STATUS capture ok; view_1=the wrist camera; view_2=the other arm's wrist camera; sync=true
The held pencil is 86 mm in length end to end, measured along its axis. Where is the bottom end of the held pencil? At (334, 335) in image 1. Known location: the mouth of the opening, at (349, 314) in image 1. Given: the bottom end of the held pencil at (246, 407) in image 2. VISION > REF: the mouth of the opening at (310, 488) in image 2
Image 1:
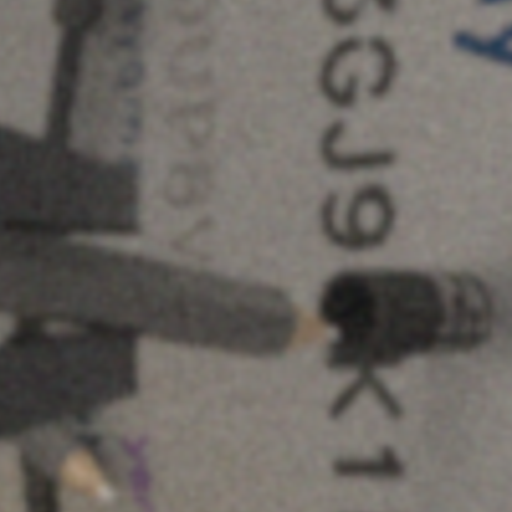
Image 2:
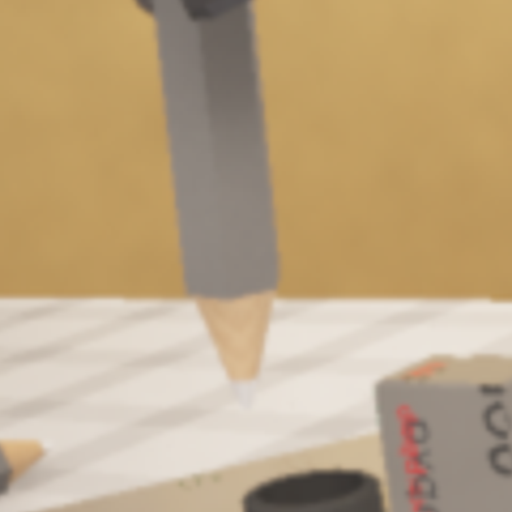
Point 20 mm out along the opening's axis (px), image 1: (263, 316)
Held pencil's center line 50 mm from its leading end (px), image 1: (78, 284)
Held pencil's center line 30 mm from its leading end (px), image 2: (217, 131)
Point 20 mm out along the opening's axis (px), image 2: (282, 302)
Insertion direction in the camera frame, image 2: [0.16, 0.98, 0.15]
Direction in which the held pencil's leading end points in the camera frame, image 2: [0.12, 0.95, 0.29]
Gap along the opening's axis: 9 mm
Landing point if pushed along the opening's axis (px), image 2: (259, 491)
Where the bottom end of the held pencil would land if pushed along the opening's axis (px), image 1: (371, 334)

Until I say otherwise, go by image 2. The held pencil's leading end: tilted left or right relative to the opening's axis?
Left

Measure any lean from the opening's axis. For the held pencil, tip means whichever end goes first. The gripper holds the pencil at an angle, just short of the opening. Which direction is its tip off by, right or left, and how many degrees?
Left, 3 degrees

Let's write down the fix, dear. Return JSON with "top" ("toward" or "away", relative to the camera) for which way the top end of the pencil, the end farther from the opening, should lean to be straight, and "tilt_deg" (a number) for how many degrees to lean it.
{"top": "away", "tilt_deg": 8}

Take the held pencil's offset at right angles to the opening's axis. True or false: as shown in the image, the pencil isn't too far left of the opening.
False

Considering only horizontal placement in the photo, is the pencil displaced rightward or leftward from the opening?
It's displaced leftward.

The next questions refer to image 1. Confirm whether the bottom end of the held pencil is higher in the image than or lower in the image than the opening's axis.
Lower

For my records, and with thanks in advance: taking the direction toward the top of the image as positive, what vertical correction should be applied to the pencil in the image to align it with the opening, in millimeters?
+3 mm
